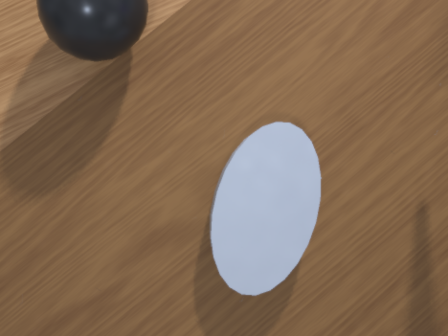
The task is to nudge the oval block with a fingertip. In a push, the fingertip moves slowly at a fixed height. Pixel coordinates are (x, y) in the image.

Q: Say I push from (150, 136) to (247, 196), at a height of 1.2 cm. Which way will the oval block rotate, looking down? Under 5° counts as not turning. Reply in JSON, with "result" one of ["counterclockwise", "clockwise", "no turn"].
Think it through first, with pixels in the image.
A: In the image, it goes mostly right.
The center of mass is at (263, 205).
The push's line passes through the center of mass.
Pushing right, through the center of mass, slides it with almost no turn.
Answer: {"result": "no turn"}
